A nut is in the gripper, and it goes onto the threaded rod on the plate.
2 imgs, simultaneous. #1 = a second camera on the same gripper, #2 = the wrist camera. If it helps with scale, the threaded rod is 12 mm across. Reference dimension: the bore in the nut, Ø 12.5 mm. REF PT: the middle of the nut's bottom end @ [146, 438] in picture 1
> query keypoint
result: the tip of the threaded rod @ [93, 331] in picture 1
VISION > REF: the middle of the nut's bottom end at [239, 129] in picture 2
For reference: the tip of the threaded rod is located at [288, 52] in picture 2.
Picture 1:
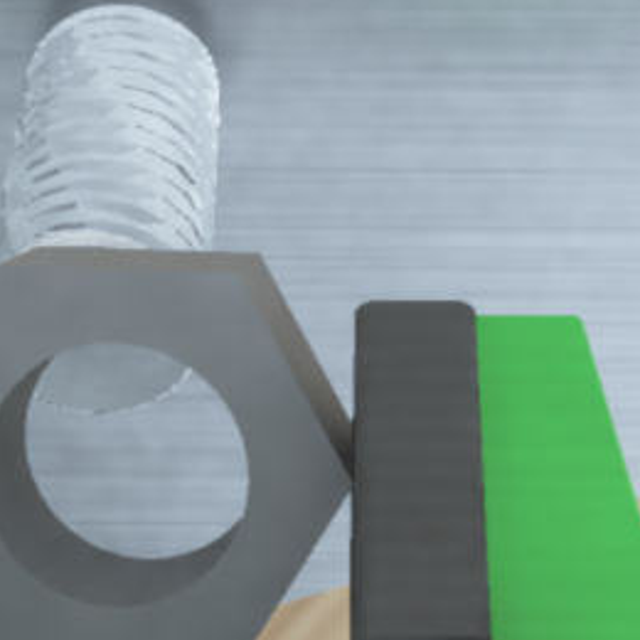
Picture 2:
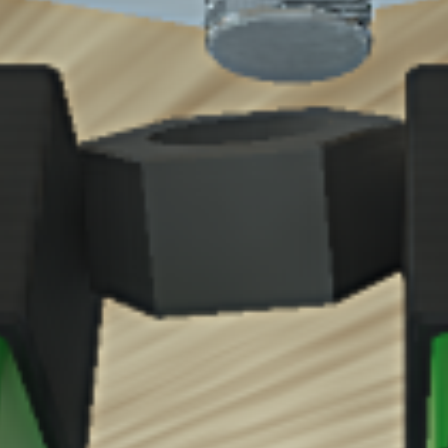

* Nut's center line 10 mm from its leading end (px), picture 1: [115, 475]
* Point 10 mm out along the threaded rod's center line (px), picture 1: [78, 454]
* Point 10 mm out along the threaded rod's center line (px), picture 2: [285, 187]
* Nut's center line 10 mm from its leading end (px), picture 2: [252, 275]
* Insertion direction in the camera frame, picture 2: [0.00, -0.94, 0.35]
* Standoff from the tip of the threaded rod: 6.5 mm
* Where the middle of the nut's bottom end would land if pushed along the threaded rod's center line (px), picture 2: [242, 40]
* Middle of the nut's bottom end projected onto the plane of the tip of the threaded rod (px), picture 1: [153, 359]
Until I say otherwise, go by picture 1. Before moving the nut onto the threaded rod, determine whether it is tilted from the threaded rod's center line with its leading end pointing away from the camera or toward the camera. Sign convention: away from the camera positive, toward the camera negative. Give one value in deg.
29
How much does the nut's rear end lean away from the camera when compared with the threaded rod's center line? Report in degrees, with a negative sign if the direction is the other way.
-29
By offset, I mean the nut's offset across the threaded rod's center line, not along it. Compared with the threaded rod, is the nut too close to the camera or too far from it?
Too far
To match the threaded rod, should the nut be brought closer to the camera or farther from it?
Closer
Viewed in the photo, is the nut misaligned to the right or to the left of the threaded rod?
Right
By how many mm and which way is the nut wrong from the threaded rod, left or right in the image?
3.3 mm right
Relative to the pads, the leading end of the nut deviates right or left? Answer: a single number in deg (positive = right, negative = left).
4
